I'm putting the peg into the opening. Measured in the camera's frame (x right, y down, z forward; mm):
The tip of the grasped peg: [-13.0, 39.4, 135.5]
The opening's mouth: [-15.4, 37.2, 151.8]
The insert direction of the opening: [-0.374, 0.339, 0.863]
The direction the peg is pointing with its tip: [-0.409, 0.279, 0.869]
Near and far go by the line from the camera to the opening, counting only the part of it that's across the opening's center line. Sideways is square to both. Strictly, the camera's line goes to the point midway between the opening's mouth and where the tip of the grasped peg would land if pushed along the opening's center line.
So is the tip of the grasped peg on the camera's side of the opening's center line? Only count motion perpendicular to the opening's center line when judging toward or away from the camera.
yes
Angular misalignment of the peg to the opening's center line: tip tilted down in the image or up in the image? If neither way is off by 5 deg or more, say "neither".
neither
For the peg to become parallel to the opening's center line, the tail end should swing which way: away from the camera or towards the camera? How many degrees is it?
0.8 deg towards
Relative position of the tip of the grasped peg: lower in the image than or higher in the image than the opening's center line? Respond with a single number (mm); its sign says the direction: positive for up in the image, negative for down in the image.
-6.2
